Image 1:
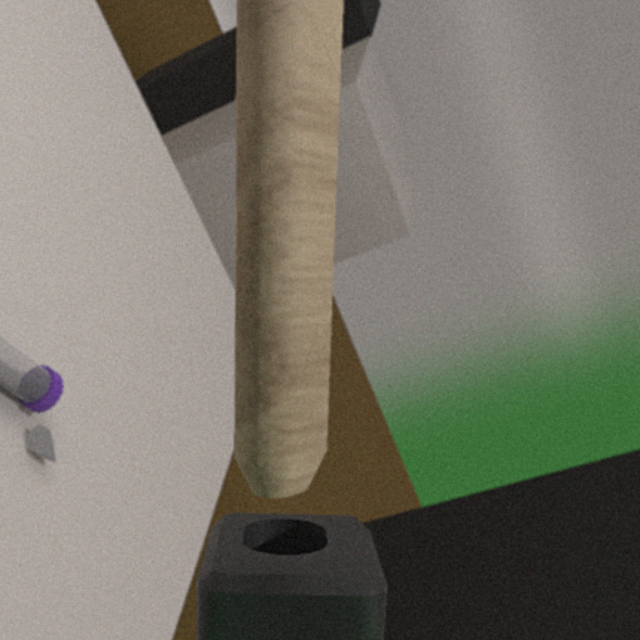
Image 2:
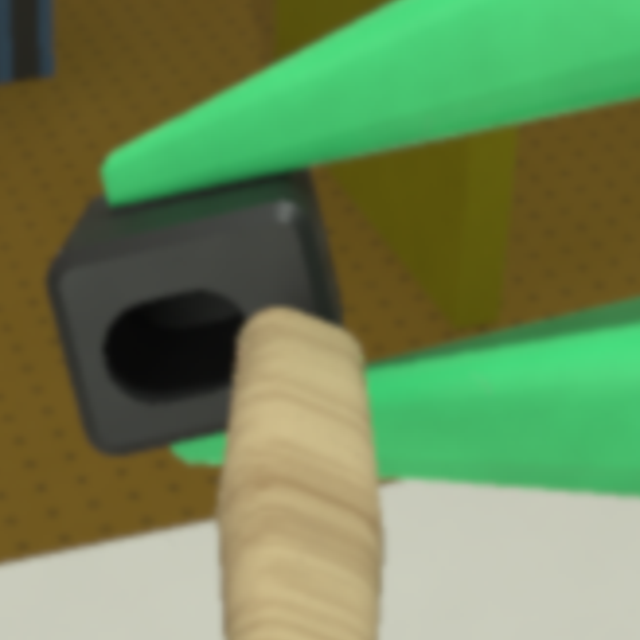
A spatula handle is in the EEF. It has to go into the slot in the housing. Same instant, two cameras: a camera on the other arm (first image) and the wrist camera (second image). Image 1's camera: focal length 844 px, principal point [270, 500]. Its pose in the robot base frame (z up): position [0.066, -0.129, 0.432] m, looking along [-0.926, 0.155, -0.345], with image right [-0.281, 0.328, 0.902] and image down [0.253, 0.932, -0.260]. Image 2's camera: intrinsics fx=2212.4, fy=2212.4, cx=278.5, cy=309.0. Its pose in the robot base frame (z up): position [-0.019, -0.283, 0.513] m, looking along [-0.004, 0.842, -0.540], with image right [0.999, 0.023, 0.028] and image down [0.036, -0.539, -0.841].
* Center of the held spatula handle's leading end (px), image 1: [280, 490]
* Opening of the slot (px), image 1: [285, 535]
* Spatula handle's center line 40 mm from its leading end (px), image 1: [289, 76]
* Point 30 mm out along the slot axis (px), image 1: [291, 283]
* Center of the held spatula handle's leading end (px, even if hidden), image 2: [301, 346]
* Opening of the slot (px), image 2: [177, 347]
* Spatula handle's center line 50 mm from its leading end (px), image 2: [300, 506]
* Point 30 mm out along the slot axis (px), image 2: [156, 427]
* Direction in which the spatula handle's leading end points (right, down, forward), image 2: [0.01, -0.20, 0.98]
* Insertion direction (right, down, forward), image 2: [0.01, -0.20, 0.98]
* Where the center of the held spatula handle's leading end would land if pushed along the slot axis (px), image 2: [301, 326]
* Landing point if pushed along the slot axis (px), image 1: [278, 569]
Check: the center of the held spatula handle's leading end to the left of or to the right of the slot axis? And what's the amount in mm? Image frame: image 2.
Right, 11.7 mm
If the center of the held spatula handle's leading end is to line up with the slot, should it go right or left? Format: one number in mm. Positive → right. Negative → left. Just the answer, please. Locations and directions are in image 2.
-11.7
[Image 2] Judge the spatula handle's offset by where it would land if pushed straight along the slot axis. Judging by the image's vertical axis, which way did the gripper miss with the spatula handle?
Up
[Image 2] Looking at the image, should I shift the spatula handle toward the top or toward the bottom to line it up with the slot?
Shift it toward the bottom of the image.
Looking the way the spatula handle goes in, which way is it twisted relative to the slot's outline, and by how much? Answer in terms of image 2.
Clockwise, 36°
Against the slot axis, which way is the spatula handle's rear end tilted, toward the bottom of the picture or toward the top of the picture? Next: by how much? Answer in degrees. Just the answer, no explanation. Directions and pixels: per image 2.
0°
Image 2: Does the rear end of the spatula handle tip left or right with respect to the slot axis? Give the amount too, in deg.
0°
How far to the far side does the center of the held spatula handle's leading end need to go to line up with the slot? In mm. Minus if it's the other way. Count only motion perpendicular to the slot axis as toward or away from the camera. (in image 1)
11.9
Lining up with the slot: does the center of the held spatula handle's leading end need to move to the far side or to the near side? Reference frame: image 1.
Far side
